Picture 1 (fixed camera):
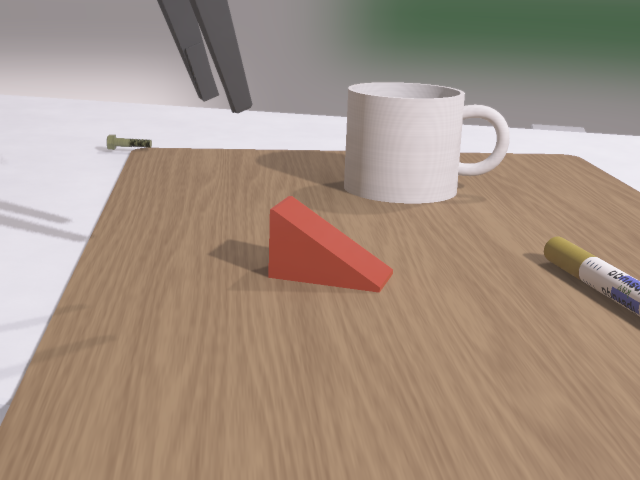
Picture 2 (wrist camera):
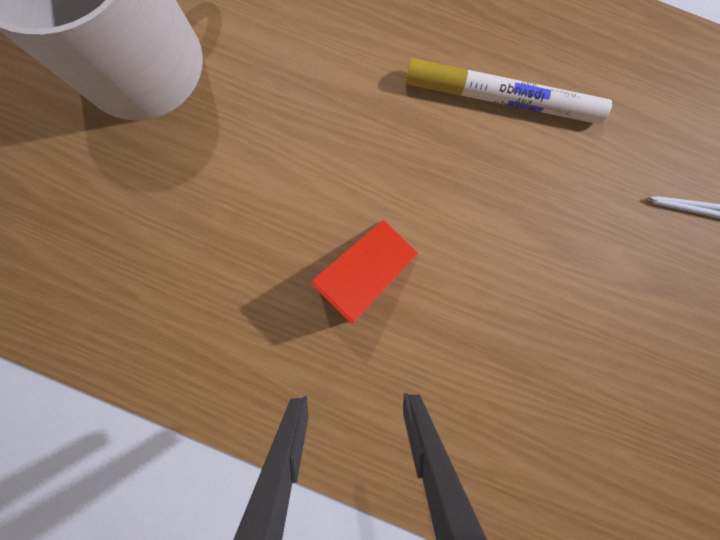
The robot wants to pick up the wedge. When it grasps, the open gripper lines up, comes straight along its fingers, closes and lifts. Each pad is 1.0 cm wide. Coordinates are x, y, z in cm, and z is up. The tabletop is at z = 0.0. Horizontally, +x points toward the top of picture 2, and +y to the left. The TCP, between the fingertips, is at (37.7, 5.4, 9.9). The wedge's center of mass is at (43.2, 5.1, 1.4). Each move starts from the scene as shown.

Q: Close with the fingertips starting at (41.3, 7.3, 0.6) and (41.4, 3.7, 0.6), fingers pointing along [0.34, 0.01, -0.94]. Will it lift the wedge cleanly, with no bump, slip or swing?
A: No

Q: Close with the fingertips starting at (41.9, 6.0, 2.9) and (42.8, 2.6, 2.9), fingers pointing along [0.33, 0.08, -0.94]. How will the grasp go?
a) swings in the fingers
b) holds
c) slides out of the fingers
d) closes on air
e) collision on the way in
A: e
